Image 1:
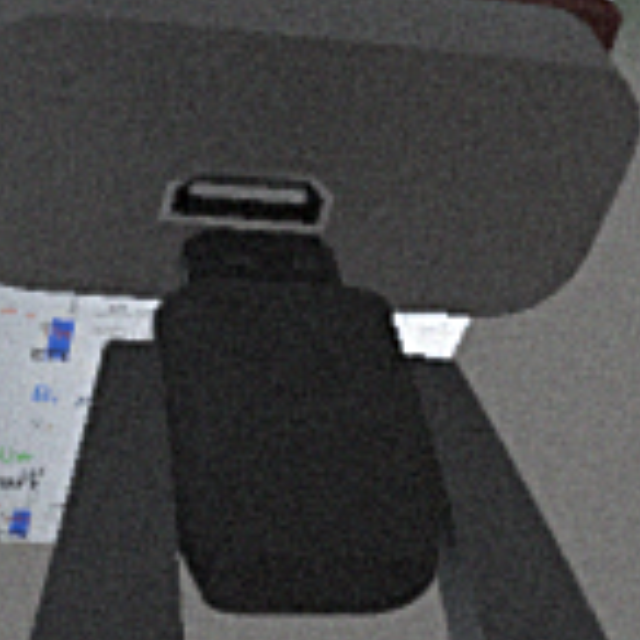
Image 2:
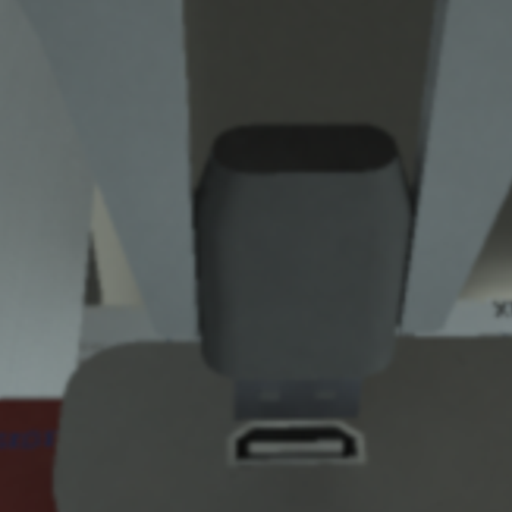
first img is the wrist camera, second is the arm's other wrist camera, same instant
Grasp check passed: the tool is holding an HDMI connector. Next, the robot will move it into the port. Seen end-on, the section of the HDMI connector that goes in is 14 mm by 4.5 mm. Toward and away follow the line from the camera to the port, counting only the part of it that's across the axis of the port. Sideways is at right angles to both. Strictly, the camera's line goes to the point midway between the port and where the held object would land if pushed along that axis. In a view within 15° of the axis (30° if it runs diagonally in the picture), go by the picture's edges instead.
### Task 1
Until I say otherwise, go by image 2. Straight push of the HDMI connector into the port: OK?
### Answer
Yes. It's lined up and straight, so push it straight in.
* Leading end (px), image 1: (258, 248)
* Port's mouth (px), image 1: (249, 198)
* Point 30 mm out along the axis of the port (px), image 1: (302, 455)
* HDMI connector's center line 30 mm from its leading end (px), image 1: (311, 530)
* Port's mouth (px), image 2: (295, 442)
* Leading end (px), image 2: (295, 405)
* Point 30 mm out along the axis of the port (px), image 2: (303, 247)
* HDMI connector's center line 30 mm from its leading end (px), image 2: (303, 191)
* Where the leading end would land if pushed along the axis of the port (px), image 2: (294, 443)
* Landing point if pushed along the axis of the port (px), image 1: (247, 199)
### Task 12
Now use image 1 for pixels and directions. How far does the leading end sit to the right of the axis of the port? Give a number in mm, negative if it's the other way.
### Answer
0
